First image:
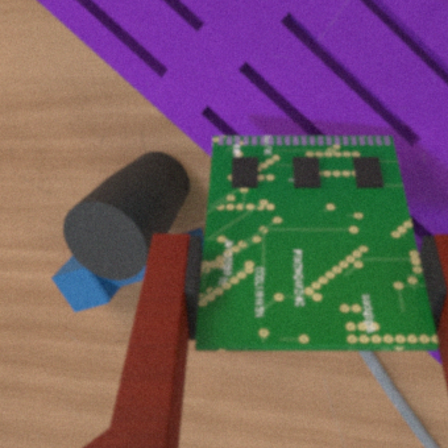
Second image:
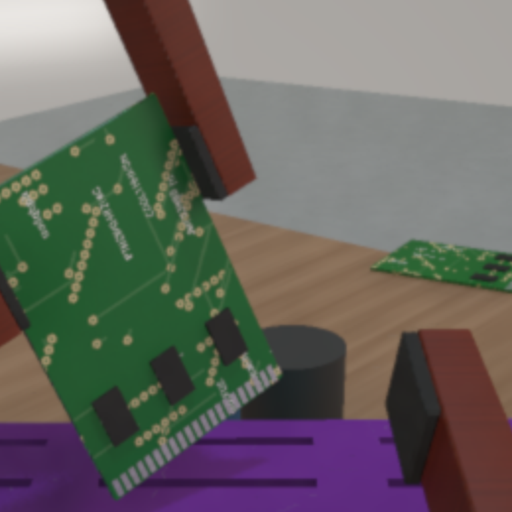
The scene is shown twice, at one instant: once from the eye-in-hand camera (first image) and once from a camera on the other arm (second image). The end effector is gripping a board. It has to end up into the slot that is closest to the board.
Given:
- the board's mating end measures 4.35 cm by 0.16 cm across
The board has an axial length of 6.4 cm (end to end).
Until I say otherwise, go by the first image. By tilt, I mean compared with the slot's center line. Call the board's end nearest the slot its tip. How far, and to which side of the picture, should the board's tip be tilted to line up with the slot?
17.7° to the right
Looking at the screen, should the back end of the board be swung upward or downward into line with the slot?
upward
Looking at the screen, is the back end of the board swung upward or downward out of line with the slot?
downward
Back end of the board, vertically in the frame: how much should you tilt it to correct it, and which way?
10.1°, up
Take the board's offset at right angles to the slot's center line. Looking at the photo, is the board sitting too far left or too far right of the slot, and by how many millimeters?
Too far right, 2 mm
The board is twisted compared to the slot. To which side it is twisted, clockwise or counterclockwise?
Counterclockwise
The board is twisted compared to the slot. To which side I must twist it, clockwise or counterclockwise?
Clockwise
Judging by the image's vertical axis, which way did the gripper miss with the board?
Up
